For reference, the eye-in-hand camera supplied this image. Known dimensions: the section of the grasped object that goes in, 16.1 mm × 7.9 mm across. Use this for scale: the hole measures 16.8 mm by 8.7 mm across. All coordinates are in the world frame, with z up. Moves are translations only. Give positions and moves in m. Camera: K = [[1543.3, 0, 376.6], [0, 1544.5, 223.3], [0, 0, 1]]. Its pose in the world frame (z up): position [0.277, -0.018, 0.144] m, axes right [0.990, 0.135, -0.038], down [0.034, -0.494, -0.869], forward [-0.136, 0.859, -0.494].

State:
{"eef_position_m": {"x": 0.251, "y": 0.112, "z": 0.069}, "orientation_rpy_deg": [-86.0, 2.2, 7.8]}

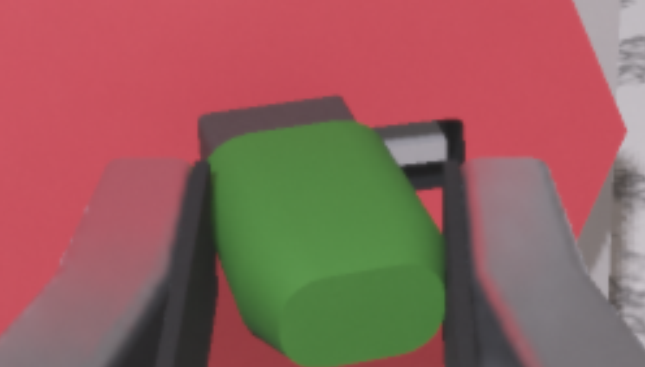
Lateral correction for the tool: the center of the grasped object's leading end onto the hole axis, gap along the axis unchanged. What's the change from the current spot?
{"x": 0.013, "y": 0.004, "z": -0.006}

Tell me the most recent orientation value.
[-86.0, 2.2, 7.8]
